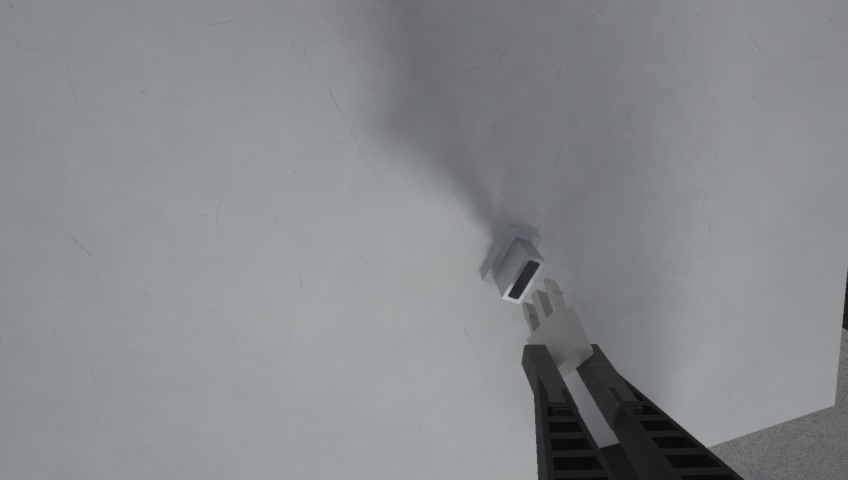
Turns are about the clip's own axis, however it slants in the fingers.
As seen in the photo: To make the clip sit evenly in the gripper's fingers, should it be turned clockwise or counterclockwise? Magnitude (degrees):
counterclockwise, 21.6°

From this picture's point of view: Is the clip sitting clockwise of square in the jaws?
yes
